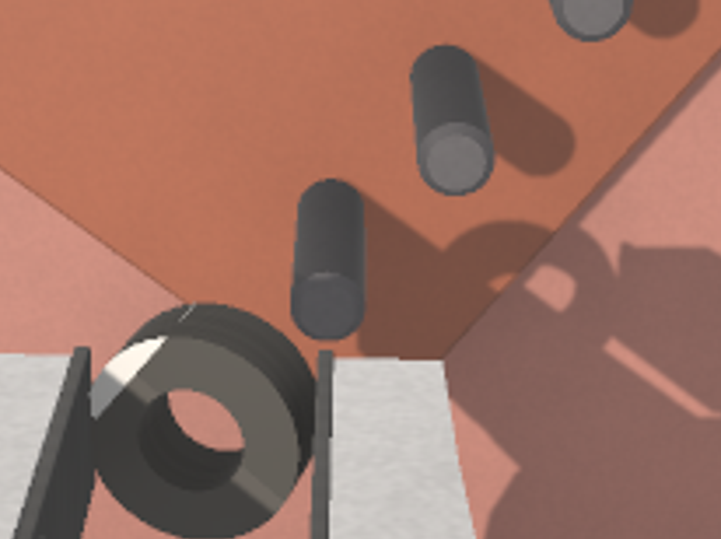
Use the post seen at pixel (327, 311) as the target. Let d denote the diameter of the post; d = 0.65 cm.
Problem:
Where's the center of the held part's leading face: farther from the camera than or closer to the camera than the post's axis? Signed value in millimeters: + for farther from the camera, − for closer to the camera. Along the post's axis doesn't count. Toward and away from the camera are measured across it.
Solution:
-9.6
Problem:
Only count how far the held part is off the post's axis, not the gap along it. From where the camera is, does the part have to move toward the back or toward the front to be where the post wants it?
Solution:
back
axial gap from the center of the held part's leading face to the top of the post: 39.3 mm
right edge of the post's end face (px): [355, 313]
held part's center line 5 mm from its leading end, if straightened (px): [214, 436]
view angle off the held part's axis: 31.2°
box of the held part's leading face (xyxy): [117, 302, 323, 498]
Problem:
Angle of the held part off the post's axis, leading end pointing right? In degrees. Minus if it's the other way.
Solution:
14.3
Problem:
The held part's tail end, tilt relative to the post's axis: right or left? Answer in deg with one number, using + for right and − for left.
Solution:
-14.3
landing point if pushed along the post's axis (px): [249, 198]
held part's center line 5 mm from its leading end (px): [194, 434]
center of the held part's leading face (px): [219, 401]
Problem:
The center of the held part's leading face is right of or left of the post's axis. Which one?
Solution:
left
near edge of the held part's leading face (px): [226, 303]
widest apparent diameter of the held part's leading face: 217 px
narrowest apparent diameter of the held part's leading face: 185 px
